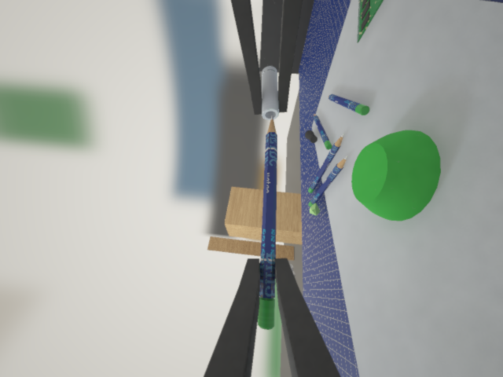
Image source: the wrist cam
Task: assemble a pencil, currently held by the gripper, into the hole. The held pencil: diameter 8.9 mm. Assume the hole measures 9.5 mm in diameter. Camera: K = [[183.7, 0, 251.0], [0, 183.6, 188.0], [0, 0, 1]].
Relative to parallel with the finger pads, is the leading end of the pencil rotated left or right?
Right

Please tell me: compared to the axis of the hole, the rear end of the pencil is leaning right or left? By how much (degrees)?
Left, 3°

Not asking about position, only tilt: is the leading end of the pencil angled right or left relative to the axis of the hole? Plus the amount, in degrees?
Right, 3°

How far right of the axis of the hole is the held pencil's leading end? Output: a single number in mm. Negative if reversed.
1

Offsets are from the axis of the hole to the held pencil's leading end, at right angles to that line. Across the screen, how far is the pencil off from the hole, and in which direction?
1 mm to the right

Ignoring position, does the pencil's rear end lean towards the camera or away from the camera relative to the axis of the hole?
Towards

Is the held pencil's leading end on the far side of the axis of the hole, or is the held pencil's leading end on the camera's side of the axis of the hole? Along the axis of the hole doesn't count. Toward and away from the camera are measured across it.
Camera's side

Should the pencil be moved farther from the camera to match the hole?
Yes
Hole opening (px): [270, 115]
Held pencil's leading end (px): [272, 115]
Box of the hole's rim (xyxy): [265, 111, 275, 118]
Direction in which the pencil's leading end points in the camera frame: [0.06, -0.93, 0.36]
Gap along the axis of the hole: 10 mm
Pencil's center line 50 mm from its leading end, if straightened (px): [273, 174]
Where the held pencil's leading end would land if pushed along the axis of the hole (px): [271, 105]
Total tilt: 4°
